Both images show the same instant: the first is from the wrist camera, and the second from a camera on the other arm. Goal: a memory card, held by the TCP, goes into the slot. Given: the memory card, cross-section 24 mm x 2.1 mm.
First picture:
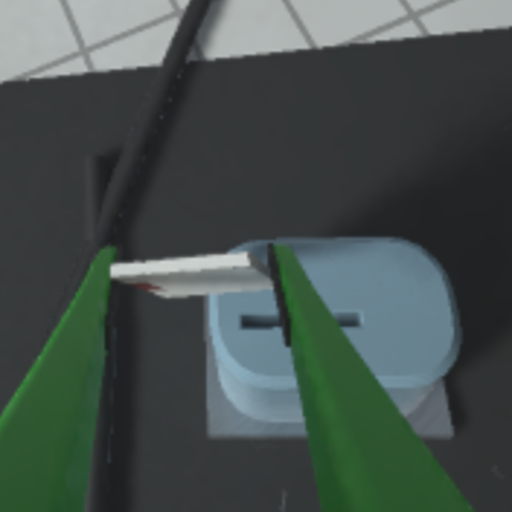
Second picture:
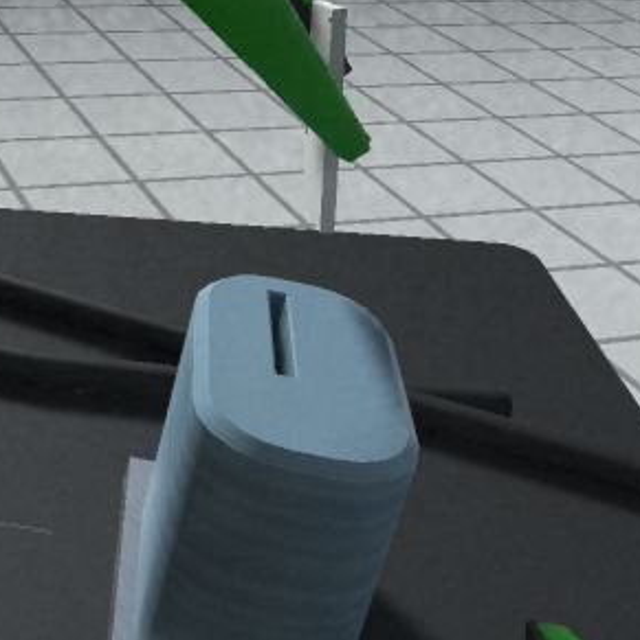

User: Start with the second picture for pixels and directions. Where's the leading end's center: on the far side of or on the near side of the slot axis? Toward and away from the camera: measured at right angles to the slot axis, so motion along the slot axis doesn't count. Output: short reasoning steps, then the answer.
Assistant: The second picture: leading end at (316, 216), slot at (281, 331)
The first picture: leading end at (224, 287), slot at (301, 319)
Let g be the gap along the axis, d the offset away from the second picture's camera, and s the offset to the right in the second picture
s ≈ 0.4 mm
In the second picture it looks 18.2 mm out along the axis: 0.89 g + 0.45 d = 18.2
In the first picture it looks -15.7 mm across the axis (right is positive): -1.0 d - 0.08 s = -15.7
Solving: g = 12.5 mm, d = 15.7 mm
Answer: far side

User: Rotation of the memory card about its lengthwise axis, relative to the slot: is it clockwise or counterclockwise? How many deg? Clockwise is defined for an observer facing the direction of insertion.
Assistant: counterclockwise, 1°

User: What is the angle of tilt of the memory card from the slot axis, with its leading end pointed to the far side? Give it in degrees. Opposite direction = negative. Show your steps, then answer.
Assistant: If it were straight, the memory card would be seen about 68° from end-on
It's seen about 79° from end-on
Its tail end leans 79 - 68 = 11° to the far side, so its leading end points to the near side
Answer: -11

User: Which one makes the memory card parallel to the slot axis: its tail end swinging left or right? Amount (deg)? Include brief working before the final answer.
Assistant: Leading end at (316, 216)
30 mm back along its center line: (328, 17)
If it were straight, that would be at (369, 29)
The difference has a component of 43.2 px left
At about 6.95 px/mm, that's 43.2 / 6.95 = 6.2 mm
Its tail end leans asin(6.2 / 30) = 12° that way, so its leading end points right
Answer: right, 12°
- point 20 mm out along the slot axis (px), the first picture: (305, 290)
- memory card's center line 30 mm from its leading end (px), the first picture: (181, 266)
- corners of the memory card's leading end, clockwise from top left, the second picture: (301, 201), (314, 201), (334, 233), (319, 233)
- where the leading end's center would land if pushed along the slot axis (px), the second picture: (297, 287)
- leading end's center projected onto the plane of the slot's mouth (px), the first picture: (226, 305)

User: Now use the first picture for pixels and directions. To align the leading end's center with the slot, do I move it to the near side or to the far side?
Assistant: near side

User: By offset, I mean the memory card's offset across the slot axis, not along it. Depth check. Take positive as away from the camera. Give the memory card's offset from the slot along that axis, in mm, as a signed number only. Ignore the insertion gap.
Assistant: +1.9

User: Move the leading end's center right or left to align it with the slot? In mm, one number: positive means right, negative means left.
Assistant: 15.6

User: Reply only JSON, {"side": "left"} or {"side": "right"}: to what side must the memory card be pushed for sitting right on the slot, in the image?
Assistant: {"side": "right"}
